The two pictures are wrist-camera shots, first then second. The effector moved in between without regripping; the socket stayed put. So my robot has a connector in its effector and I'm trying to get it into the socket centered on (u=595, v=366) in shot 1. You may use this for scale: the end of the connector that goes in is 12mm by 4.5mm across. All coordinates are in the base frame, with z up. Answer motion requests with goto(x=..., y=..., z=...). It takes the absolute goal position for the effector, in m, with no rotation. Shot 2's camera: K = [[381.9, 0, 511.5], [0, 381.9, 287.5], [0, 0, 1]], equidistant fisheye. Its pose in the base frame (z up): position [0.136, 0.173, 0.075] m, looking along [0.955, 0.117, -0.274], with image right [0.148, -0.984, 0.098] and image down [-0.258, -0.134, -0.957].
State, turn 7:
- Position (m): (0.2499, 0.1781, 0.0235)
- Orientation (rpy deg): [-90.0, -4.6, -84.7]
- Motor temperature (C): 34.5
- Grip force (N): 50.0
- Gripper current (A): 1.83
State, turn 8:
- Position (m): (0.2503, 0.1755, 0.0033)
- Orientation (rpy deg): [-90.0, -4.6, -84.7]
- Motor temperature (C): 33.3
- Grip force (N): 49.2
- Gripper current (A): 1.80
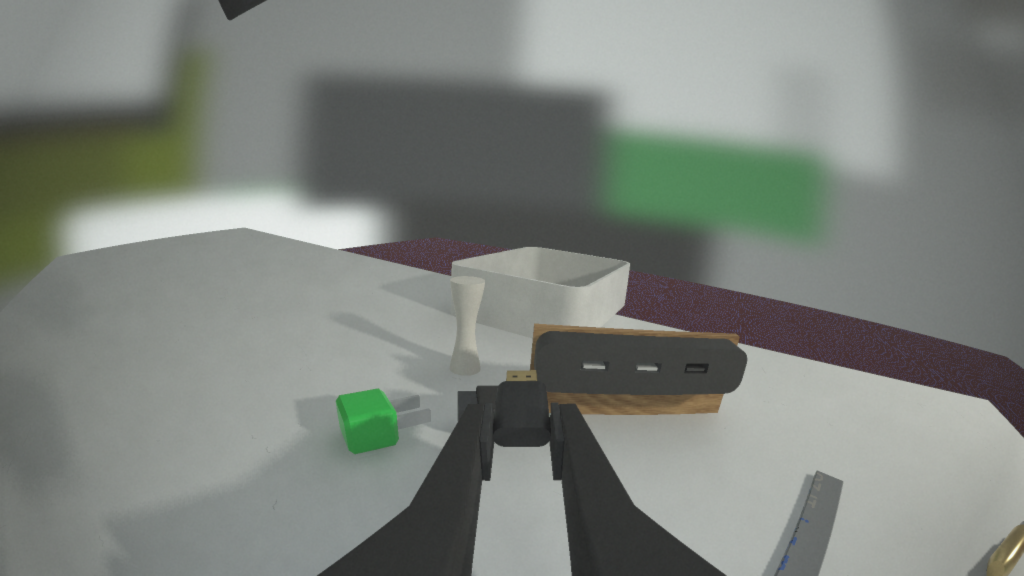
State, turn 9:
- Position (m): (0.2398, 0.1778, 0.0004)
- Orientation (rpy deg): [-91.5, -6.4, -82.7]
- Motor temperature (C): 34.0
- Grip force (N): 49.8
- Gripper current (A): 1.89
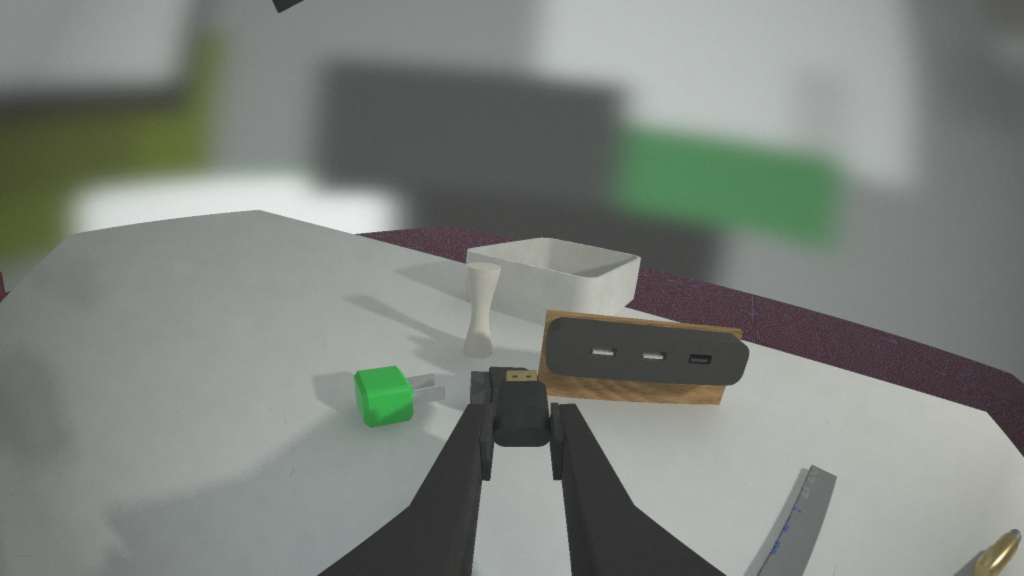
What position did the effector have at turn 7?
(0.2499, 0.1781, 0.0235)
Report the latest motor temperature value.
34.0 C
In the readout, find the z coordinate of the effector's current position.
0.0004
